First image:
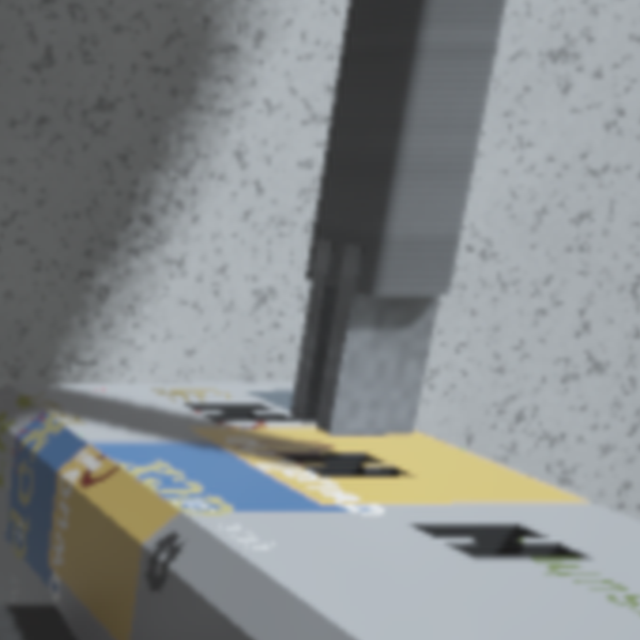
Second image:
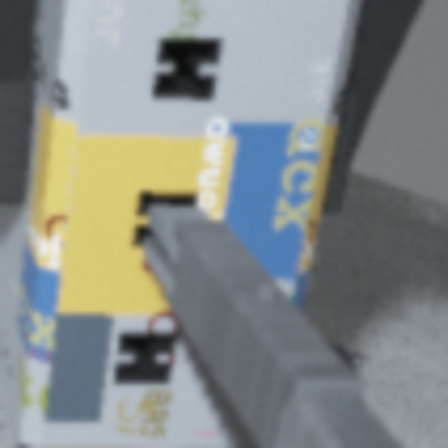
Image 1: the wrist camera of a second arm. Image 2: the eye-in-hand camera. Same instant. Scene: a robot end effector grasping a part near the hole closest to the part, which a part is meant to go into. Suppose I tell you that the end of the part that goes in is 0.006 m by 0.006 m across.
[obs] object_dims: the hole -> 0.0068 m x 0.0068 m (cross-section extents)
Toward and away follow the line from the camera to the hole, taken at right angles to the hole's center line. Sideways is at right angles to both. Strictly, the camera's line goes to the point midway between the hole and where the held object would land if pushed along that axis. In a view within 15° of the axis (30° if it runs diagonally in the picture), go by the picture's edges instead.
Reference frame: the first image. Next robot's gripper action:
It's lined up and straight, so guide it straight in.
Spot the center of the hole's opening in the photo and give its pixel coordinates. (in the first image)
[344, 464]
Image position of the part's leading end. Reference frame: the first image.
[349, 426]
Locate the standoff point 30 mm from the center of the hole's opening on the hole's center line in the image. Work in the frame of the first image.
[423, 21]
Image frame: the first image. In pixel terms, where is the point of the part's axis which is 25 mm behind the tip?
[413, 57]
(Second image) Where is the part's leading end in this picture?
[171, 229]
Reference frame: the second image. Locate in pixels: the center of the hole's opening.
[165, 220]
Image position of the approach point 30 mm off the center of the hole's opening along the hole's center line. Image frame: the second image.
[241, 325]
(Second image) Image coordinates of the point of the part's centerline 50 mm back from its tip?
[325, 438]
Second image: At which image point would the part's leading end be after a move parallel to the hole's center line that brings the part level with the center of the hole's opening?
[165, 221]
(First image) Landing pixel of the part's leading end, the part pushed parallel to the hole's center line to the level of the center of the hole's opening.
[342, 464]
